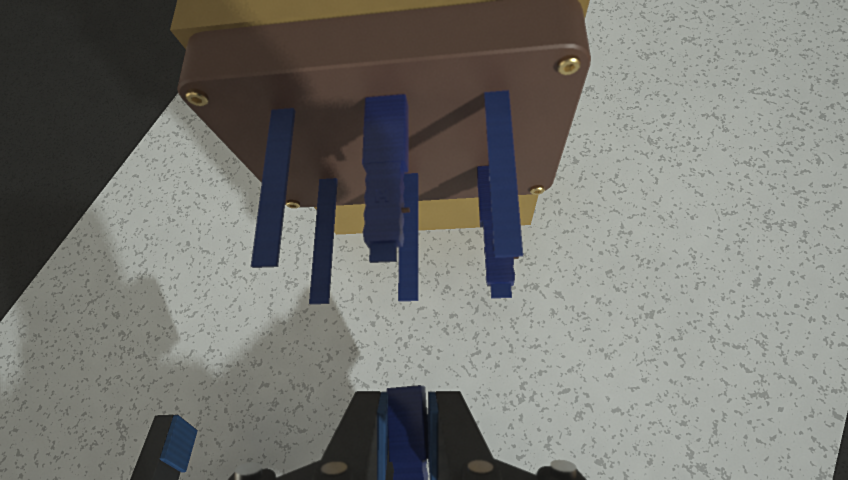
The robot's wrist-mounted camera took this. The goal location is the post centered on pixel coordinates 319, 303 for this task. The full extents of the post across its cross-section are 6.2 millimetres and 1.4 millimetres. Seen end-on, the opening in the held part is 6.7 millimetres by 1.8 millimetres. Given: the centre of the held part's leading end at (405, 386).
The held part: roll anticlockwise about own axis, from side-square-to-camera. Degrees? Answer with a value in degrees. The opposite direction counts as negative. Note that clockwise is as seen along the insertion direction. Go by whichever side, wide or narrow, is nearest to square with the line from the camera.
16

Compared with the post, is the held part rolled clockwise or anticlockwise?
anticlockwise

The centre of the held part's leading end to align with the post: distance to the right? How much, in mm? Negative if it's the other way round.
-27.5

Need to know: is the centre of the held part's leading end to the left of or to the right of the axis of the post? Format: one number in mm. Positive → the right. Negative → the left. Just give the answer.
27.5

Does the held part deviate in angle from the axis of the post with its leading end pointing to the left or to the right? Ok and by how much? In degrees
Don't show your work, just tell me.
left, 4°

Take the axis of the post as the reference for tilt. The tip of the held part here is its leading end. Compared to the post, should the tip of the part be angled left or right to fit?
Right.

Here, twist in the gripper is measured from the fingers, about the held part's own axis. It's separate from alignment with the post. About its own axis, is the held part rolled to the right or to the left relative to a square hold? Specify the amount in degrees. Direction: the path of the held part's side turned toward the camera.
left, 16°

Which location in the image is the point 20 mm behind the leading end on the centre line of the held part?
(409, 460)

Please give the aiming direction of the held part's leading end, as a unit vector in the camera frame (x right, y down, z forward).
[-0.07, -0.93, 0.35]

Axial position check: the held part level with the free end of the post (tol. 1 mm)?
no

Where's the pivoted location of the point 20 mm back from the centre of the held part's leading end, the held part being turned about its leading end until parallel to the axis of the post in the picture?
(405, 460)

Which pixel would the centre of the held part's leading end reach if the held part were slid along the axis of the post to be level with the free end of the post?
(406, 303)

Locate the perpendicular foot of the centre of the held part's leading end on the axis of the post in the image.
(312, 387)
